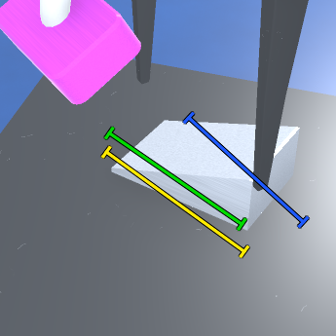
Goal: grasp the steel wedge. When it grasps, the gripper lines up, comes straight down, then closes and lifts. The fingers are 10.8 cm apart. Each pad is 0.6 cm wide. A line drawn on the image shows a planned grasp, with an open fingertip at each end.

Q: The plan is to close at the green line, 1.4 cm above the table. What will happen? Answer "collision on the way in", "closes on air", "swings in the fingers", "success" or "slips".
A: slips
